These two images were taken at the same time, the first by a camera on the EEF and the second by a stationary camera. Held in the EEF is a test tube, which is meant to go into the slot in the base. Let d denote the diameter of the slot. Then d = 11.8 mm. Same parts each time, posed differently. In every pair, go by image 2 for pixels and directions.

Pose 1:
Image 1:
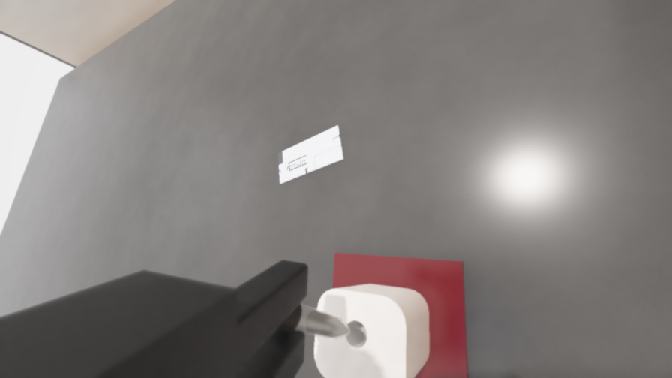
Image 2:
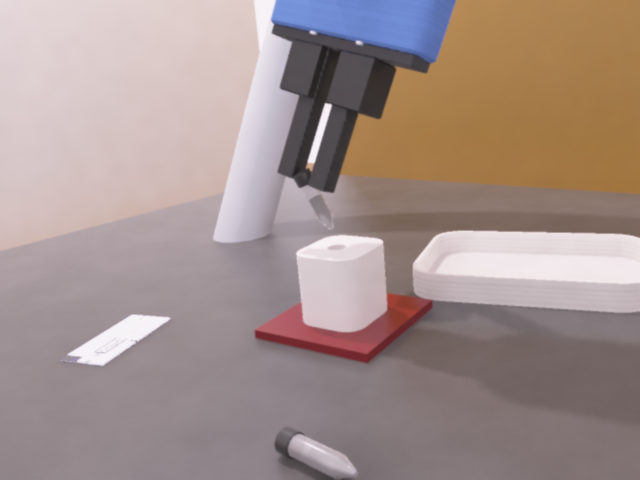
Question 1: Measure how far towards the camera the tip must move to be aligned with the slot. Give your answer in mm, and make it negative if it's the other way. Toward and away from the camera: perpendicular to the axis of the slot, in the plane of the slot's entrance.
3.5

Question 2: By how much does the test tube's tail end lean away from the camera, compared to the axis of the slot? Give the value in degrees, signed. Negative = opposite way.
-4

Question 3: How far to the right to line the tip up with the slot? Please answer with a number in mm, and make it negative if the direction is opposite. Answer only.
2.0
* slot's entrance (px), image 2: (336, 247)

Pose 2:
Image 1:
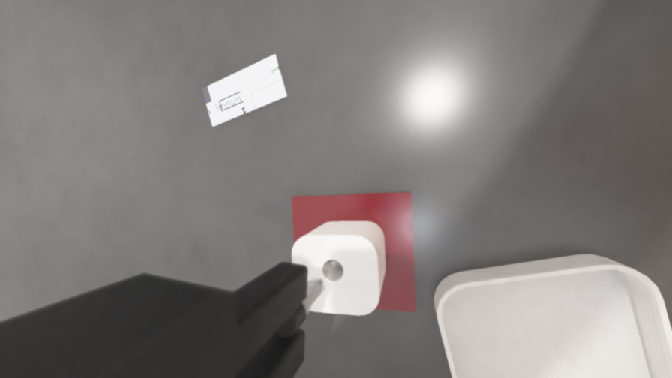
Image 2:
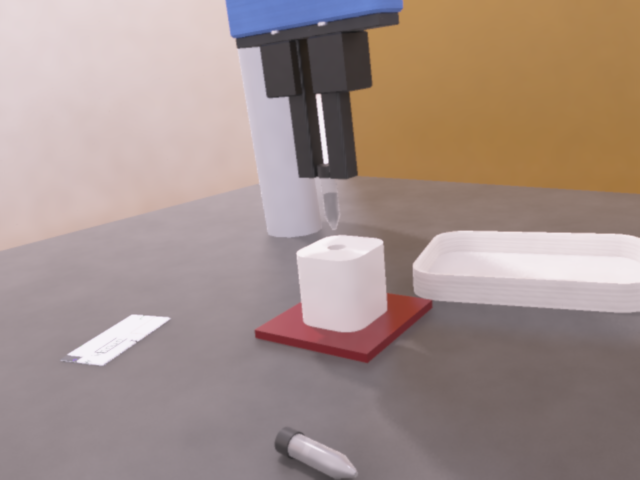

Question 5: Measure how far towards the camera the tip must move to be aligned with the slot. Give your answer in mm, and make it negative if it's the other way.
-3.0

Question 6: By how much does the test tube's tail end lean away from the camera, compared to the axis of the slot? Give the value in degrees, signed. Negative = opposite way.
0

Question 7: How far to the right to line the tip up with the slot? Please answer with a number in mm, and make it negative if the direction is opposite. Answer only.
0.7
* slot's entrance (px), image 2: (336, 247)

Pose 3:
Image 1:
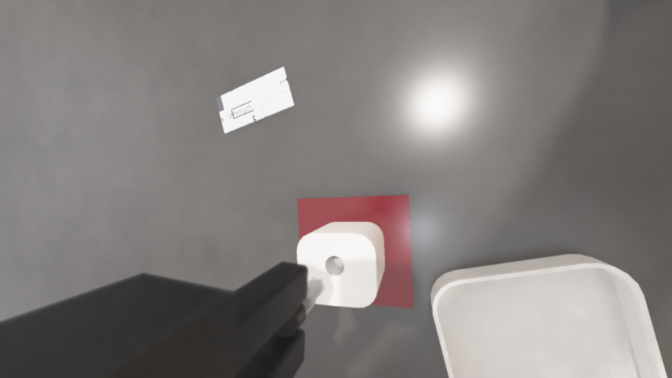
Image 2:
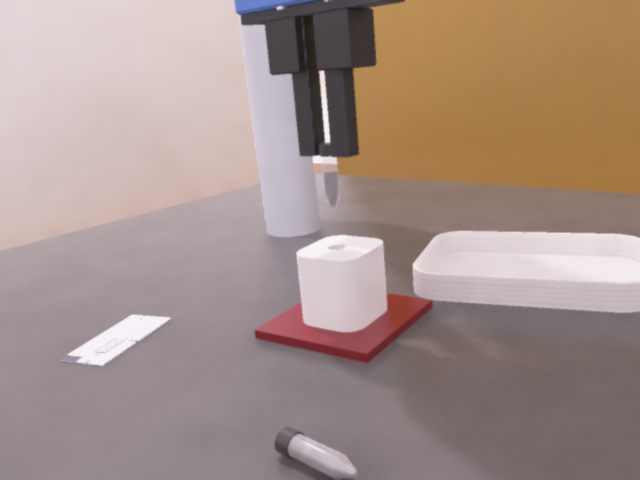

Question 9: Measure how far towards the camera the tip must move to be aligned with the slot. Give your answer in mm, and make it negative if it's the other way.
0.0

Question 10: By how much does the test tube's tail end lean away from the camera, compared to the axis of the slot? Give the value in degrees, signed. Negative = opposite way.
0

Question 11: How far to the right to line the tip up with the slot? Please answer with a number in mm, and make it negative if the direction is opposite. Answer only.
0.0
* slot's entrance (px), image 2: (336, 247)

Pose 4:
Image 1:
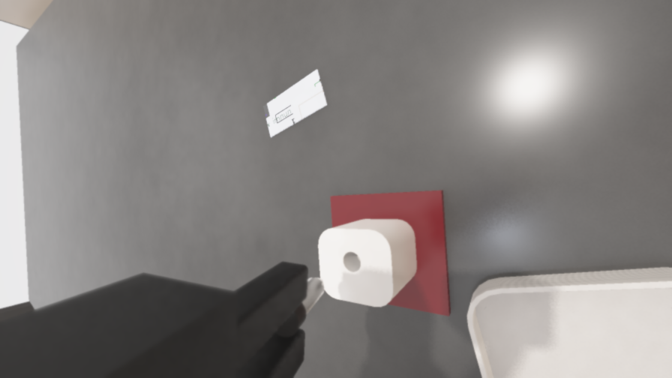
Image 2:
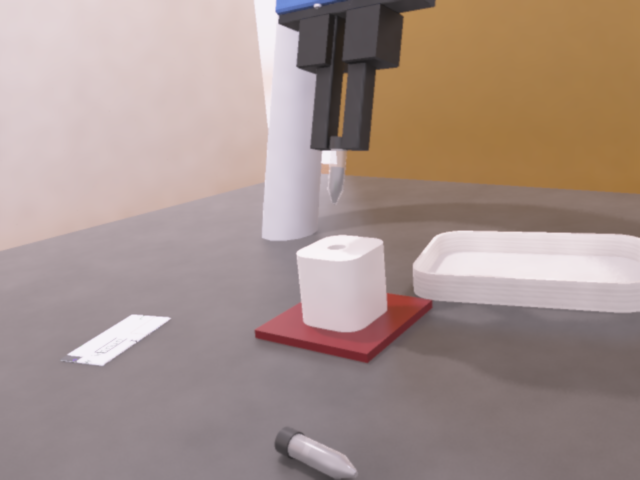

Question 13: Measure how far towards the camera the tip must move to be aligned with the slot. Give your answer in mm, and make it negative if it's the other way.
-3.1

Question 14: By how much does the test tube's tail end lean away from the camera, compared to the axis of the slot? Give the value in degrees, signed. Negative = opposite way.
13

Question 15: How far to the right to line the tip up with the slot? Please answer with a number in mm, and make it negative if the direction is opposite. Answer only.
-0.6
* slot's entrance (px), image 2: (336, 247)

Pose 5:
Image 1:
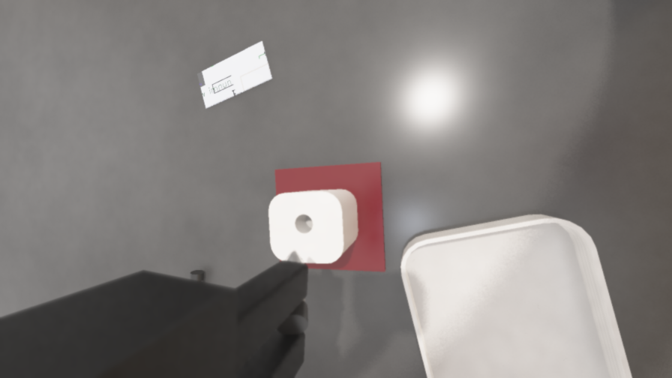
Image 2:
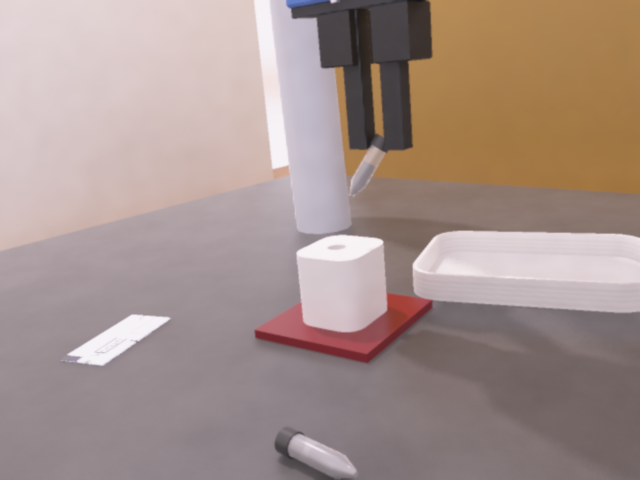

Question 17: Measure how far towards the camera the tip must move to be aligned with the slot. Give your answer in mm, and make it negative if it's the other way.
1.5

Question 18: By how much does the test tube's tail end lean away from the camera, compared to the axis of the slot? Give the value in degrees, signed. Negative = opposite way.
2

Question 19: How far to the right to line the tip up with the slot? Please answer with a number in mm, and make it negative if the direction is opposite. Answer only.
-11.2
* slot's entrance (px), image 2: (336, 247)

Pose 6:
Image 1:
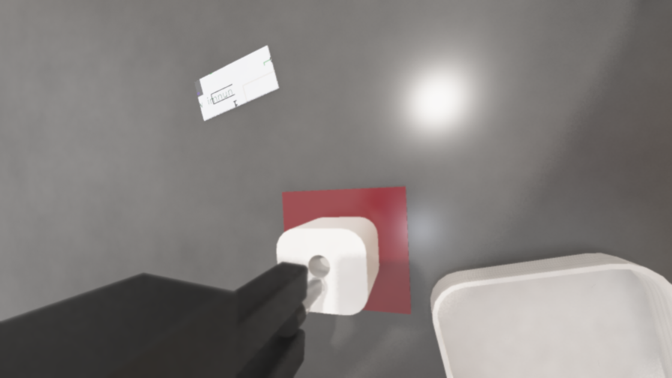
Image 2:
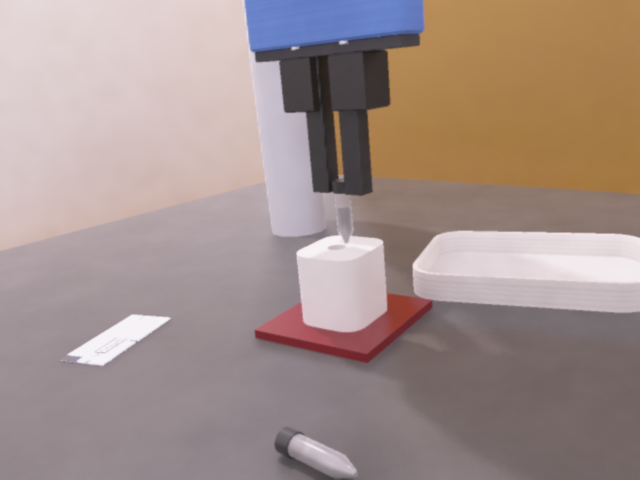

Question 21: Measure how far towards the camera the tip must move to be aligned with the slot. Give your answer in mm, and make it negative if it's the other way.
-2.4

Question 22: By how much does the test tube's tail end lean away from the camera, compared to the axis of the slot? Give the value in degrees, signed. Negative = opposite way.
0

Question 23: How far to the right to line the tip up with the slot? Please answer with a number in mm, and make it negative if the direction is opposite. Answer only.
-6.1
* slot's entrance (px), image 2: (336, 247)
